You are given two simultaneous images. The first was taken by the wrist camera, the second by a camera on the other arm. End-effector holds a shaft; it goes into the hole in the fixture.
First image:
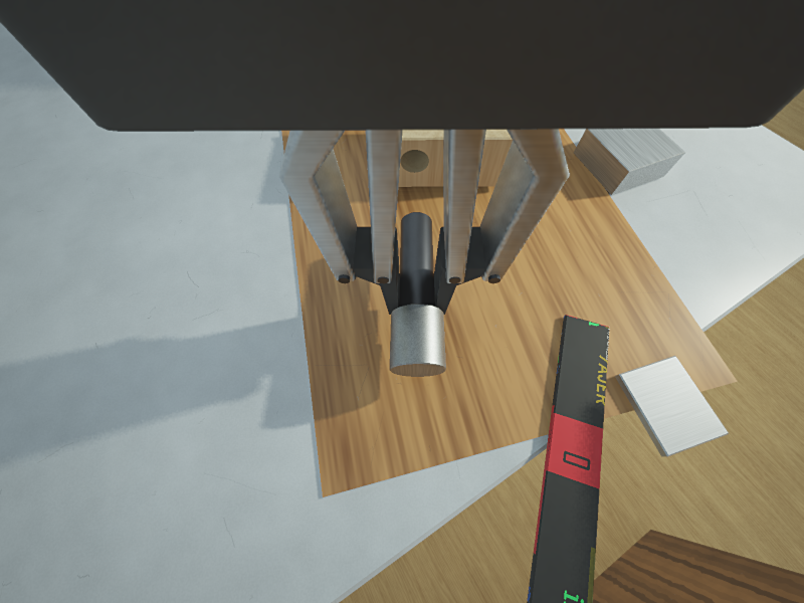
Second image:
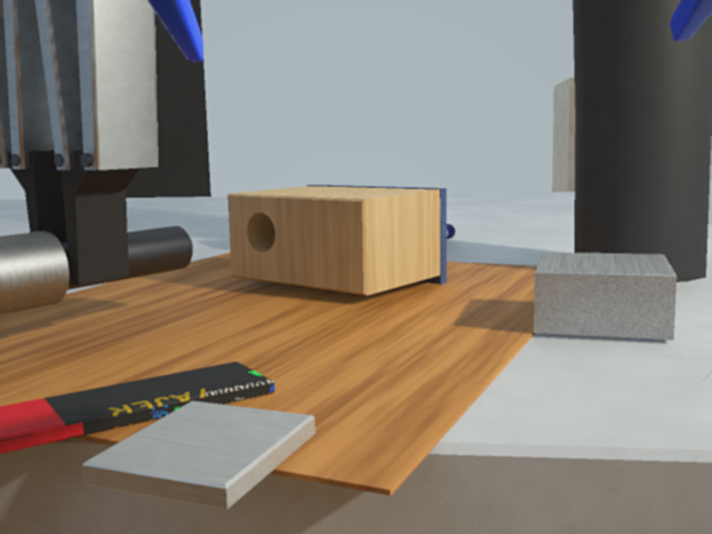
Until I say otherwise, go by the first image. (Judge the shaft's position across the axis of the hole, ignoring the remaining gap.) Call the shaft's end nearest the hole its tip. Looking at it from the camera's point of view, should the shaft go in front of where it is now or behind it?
front
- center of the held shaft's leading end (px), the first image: (416, 219)
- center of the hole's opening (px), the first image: (414, 161)
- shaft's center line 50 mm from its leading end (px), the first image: (417, 301)
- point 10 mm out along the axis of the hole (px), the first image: (414, 173)
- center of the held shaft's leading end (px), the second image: (182, 246)
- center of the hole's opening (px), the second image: (260, 232)
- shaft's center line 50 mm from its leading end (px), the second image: (68, 264)
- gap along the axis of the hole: 4.43 cm
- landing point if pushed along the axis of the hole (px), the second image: (262, 234)
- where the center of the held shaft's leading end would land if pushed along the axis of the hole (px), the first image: (415, 162)
